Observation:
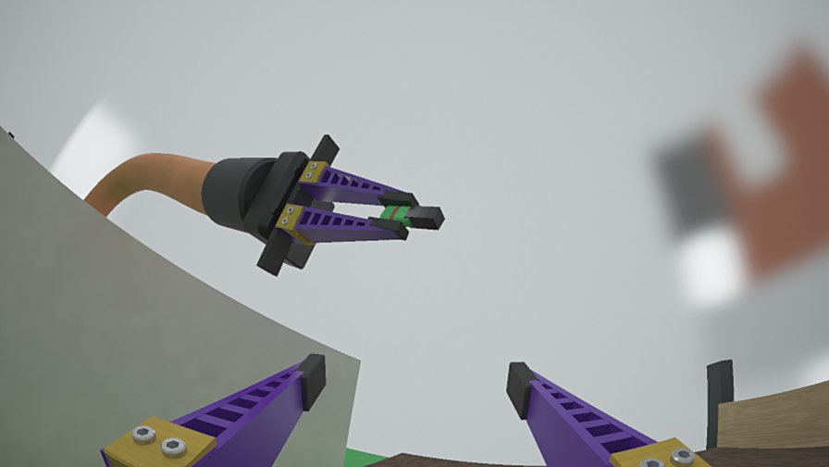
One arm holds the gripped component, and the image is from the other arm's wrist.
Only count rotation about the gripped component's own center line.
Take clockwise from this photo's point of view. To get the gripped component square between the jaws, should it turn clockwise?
no
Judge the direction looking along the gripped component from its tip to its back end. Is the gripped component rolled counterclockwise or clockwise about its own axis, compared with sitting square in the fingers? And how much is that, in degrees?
16.4° clockwise
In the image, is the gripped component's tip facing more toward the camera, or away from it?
toward
